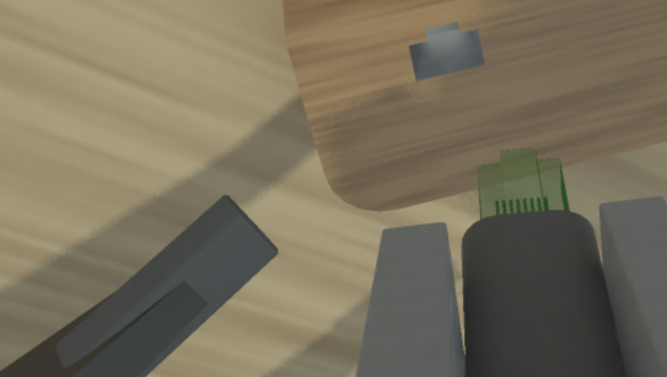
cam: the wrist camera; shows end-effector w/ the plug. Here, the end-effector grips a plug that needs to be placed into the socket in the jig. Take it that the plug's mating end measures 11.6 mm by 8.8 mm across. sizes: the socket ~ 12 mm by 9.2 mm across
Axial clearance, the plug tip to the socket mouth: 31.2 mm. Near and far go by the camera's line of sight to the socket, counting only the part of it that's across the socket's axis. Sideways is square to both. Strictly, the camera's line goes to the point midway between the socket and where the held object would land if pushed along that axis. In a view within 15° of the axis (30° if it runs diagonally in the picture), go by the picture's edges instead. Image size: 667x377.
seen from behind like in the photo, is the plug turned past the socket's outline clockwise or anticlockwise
clockwise
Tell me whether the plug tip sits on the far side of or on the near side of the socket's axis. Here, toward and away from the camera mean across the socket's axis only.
Far side
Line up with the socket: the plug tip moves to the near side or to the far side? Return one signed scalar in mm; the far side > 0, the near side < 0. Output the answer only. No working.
-5
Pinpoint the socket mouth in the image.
[447, 55]
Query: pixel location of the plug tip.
[519, 179]
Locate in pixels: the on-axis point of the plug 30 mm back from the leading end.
[540, 343]
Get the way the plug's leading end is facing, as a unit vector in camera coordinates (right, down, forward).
[-0.01, -0.55, 0.84]
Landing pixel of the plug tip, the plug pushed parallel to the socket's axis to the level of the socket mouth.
[472, 74]
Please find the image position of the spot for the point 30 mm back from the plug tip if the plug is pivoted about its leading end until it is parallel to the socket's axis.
[587, 330]
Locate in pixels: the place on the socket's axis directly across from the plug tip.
[489, 158]
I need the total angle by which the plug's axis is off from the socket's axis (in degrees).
11°
